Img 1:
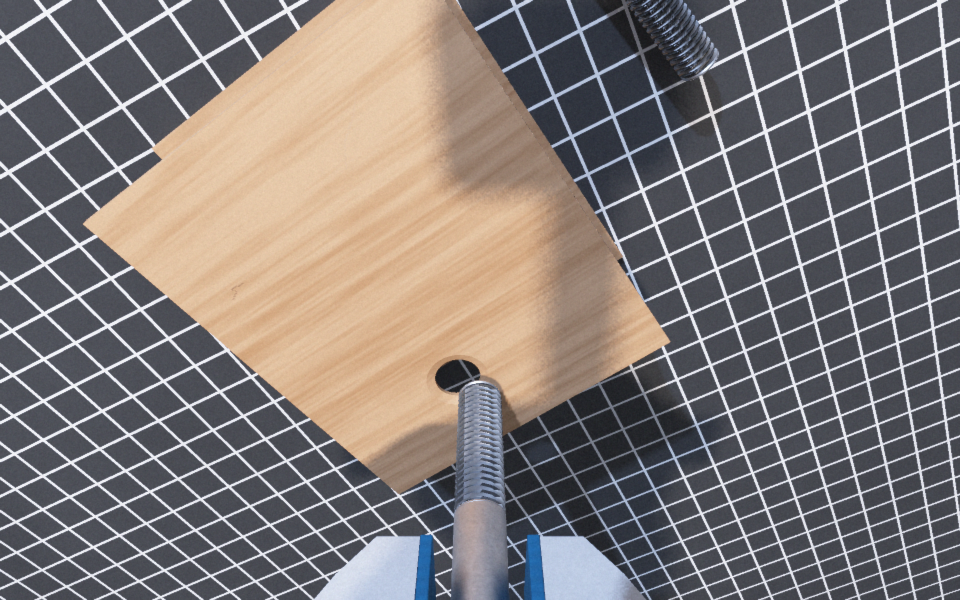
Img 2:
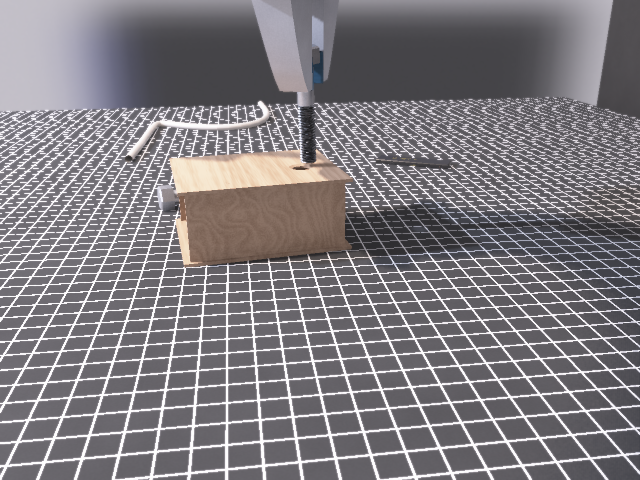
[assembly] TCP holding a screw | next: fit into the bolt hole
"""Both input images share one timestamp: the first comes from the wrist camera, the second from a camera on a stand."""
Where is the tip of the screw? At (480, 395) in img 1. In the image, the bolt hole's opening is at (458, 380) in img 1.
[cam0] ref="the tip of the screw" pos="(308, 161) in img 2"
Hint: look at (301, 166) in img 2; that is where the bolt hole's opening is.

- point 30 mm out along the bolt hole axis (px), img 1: (467, 479)
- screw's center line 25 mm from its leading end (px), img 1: (480, 479)
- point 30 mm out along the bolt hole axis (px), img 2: (300, 116)
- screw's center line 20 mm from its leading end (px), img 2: (307, 128)
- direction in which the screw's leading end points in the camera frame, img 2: [0.03, 0.90, 0.44]
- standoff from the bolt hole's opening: 2.5 mm
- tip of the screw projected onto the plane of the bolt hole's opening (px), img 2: (308, 165)
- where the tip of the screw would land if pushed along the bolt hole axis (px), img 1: (479, 388)
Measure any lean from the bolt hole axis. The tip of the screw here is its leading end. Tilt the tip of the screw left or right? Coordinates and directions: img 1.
Left
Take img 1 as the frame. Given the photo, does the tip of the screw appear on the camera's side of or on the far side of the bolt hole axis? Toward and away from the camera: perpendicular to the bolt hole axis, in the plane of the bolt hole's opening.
far side
